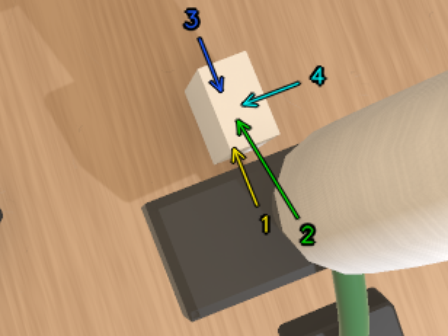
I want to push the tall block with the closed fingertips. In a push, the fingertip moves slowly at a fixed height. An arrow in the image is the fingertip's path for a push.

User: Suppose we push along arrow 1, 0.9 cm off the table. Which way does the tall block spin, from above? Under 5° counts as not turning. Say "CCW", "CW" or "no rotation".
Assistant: no rotation
